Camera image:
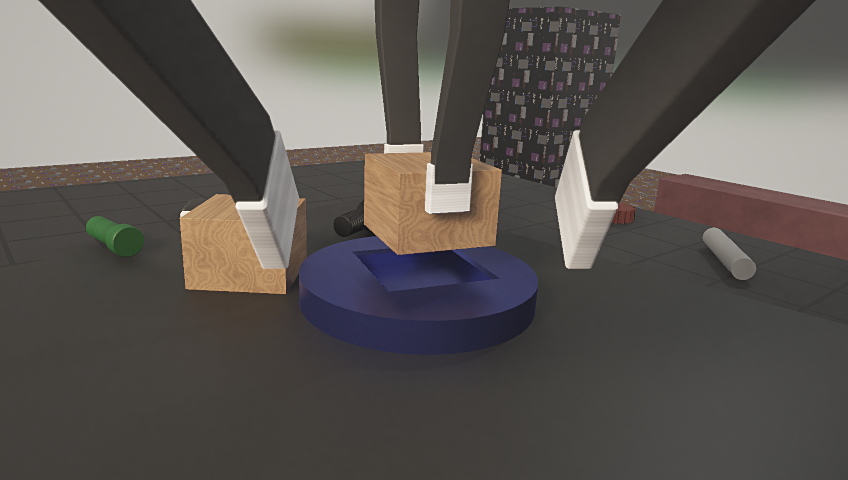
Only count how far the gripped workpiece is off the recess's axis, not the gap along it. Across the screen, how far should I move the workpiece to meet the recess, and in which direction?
1.6 mm to the left
